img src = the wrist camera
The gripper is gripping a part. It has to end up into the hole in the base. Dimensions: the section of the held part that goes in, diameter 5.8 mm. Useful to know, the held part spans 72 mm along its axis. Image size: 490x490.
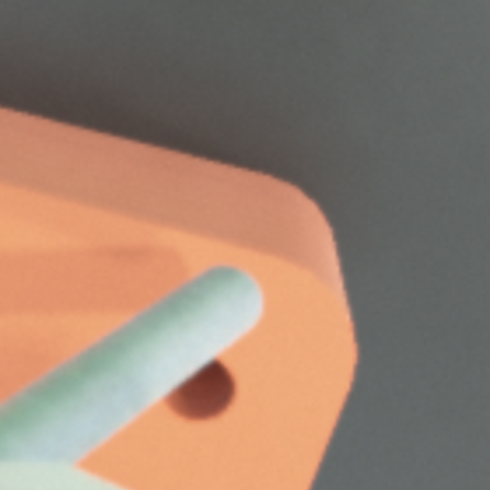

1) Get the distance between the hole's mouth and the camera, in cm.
13.4 cm
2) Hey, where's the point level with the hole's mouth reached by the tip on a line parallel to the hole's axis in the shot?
(226, 273)
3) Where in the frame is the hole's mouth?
(196, 388)
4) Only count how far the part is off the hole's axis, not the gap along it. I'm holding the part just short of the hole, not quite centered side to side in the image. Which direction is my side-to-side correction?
Leftward.
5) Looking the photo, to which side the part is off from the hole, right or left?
Right
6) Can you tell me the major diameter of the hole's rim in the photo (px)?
76 px
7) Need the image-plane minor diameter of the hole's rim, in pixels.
66 px
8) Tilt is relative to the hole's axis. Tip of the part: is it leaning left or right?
Right.
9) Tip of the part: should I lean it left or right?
Left.
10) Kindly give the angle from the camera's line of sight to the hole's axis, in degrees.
21.3°
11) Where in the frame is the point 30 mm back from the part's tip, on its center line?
(50, 424)
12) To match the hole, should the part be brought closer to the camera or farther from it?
Farther
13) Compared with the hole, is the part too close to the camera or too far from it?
Too close
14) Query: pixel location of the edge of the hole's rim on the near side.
(197, 355)
